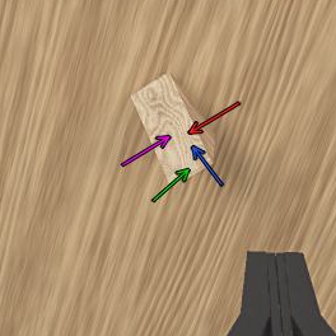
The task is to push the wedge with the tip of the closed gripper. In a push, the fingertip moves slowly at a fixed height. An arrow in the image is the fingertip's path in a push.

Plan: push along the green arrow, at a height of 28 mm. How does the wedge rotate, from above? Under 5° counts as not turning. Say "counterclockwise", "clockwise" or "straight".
counterclockwise
